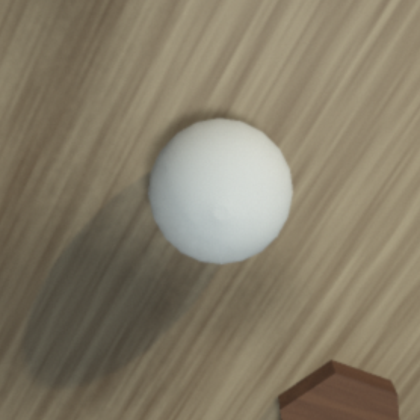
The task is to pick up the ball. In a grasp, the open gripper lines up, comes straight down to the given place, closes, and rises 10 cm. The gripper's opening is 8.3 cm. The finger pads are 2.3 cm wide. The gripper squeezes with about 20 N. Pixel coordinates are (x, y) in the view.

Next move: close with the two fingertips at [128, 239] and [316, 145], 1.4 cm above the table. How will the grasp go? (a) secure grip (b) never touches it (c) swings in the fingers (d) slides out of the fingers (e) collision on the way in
a
